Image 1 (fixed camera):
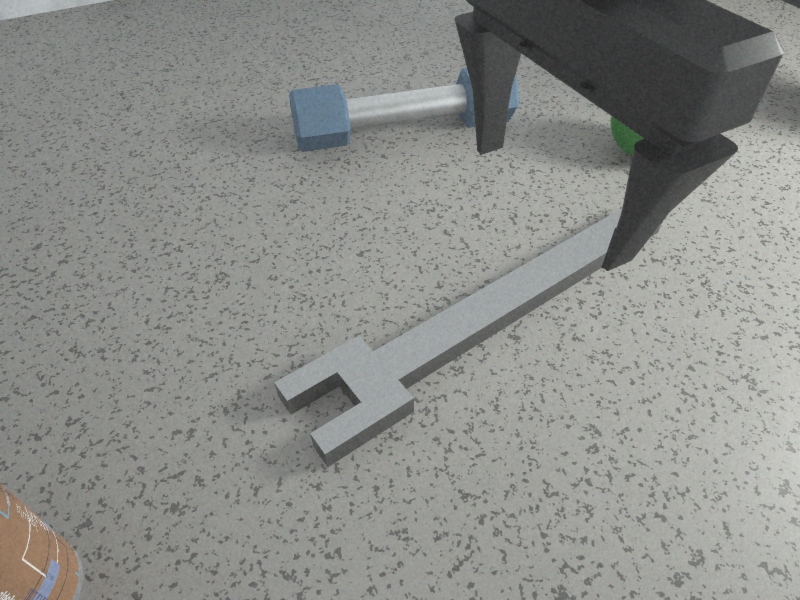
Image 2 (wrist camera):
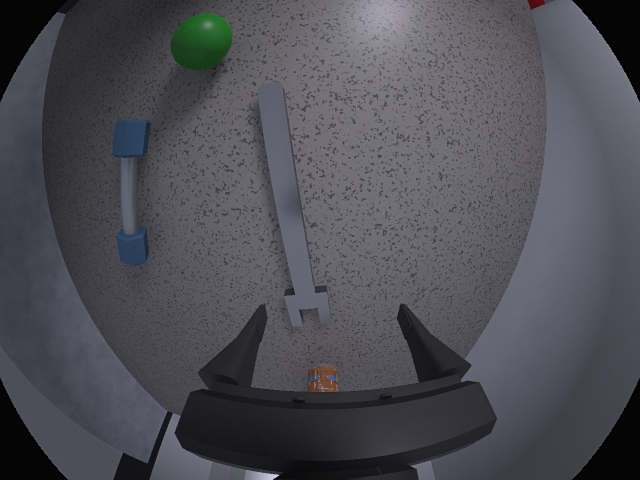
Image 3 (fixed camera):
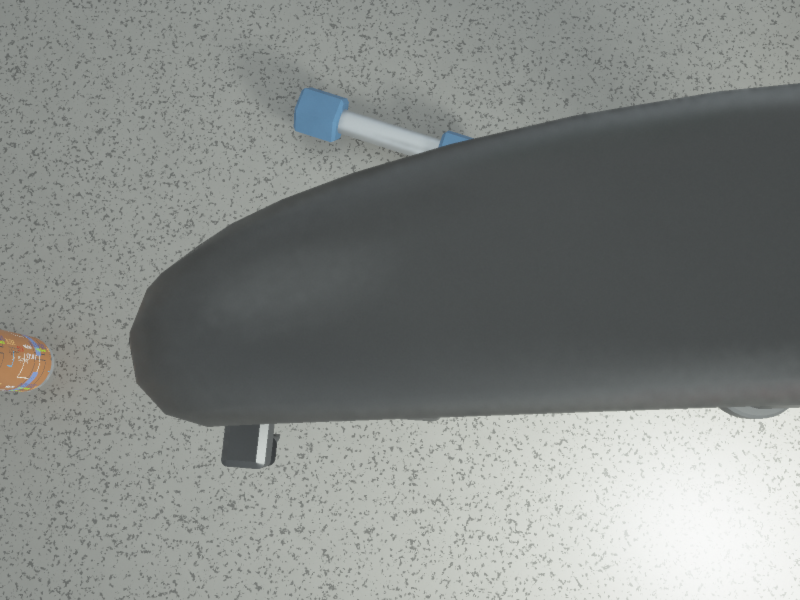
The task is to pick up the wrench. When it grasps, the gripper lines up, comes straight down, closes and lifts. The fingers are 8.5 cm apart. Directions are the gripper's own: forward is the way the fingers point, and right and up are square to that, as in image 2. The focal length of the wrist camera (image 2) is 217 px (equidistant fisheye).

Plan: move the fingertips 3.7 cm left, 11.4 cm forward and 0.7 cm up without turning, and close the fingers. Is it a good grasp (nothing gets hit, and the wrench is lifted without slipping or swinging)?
Yes.

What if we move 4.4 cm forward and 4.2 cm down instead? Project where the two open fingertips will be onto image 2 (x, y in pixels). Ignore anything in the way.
[281, 312] and [375, 312]

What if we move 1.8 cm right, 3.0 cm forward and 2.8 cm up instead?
[297, 251] and [416, 252]

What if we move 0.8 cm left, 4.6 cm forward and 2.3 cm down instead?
[271, 294] and [369, 295]

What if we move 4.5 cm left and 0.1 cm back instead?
[203, 306] and [329, 314]

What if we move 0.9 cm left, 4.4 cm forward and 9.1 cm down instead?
[277, 345] and [358, 346]

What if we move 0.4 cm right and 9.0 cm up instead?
[257, 159] and [432, 167]

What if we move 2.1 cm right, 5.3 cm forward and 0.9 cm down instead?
[305, 278] and [401, 277]

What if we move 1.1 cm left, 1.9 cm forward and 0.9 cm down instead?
[258, 302] and [374, 304]
